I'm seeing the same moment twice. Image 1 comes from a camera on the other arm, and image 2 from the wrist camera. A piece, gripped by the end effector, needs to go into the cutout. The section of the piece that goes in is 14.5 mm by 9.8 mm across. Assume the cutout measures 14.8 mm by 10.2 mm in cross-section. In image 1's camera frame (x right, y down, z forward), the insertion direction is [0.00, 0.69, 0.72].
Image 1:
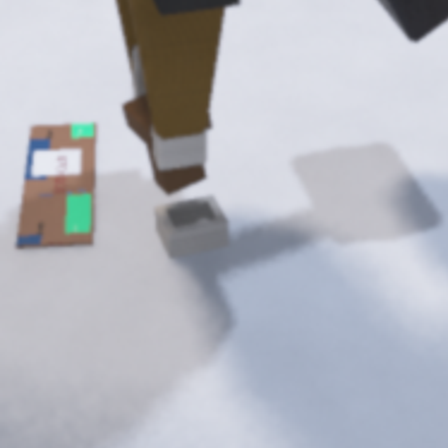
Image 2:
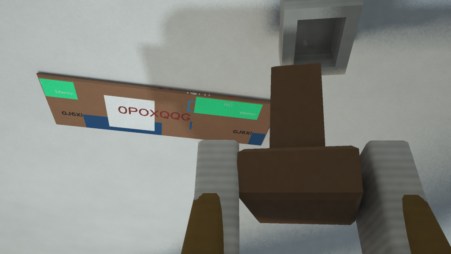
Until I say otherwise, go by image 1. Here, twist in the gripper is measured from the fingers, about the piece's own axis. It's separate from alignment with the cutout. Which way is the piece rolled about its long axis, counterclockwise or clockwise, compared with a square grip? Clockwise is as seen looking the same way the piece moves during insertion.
counterclockwise

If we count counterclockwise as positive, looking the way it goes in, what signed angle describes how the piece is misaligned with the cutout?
9°

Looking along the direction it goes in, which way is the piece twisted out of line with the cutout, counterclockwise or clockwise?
It's twisted 9° counterclockwise out of line.

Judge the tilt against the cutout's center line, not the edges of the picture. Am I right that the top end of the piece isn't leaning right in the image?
Yes

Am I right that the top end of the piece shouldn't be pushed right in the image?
No

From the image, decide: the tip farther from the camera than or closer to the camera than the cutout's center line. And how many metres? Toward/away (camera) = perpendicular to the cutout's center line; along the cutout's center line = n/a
0.0045 m farther
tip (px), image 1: (181, 181)
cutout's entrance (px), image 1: (191, 214)
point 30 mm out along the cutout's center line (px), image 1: (189, 134)
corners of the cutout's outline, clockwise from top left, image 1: (165, 209), (207, 200), (217, 218), (174, 227)
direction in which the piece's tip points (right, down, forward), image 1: [0.16, 0.70, 0.70]
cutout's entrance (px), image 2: (317, 45)
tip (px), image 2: (298, 82)
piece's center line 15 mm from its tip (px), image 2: (299, 145)
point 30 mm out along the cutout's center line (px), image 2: (338, 159)
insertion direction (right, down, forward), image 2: [0.02, -0.82, 0.57]
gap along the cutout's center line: 0.0096 m
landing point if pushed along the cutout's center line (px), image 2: (294, 51)
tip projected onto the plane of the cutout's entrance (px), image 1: (181, 206)
